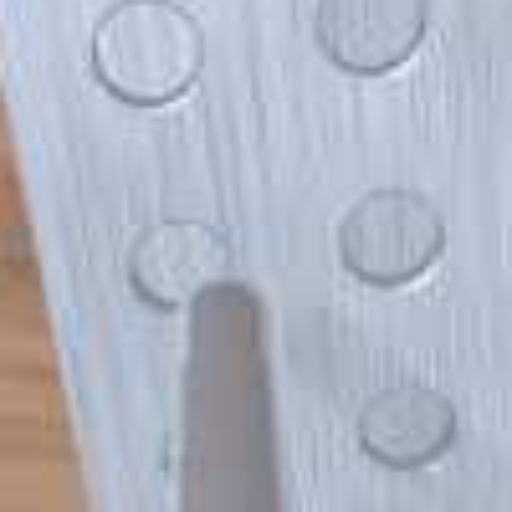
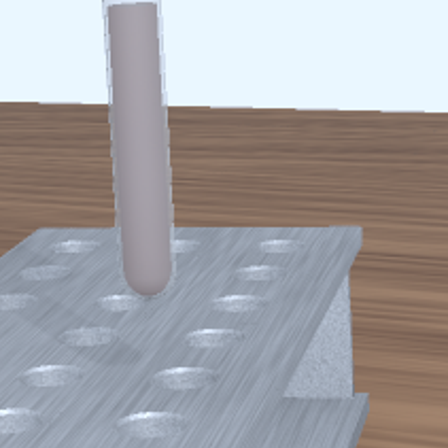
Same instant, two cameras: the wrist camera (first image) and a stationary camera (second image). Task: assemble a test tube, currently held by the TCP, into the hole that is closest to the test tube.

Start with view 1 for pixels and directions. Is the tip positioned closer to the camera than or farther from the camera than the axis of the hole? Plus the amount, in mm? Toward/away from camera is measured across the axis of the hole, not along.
2.6 mm closer
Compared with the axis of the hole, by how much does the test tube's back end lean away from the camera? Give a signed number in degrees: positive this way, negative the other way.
0
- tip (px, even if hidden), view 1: x=223, y=301
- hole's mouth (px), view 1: x=180, y=271
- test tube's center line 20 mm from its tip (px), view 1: x=225, y=373
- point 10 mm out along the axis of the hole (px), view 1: x=179, y=301
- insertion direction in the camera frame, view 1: [0.00, -0.54, 0.84]
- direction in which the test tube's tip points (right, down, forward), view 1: [0.00, -0.55, 0.83]
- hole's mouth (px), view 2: x=184, y=377
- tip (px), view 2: x=149, y=299
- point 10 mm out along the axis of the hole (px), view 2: x=181, y=328
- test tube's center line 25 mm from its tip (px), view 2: x=141, y=171
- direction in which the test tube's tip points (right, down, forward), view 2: [0.06, 0.99, 0.15]
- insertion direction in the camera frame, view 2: [0.06, 0.99, 0.16]
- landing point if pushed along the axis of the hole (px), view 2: x=154, y=380
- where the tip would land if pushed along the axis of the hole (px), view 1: x=222, y=252
